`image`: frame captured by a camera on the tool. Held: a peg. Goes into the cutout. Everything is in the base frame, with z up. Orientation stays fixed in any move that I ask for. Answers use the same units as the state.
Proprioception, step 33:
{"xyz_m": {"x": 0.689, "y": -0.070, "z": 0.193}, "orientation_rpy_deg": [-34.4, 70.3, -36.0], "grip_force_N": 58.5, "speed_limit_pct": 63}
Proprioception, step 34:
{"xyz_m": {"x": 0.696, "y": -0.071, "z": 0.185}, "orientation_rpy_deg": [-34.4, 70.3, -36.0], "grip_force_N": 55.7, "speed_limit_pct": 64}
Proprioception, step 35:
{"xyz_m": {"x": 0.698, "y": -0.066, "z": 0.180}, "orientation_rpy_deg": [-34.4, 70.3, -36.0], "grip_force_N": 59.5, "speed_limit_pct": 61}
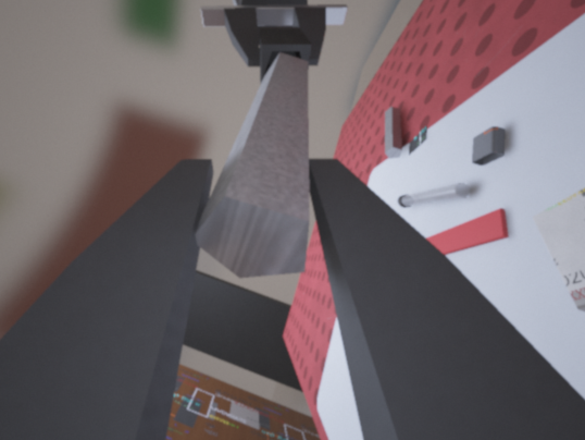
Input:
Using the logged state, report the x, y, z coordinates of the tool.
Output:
{"x": 0.698, "y": -0.066, "z": 0.180}
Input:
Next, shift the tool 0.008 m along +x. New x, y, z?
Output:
{"x": 0.706, "y": -0.066, "z": 0.180}
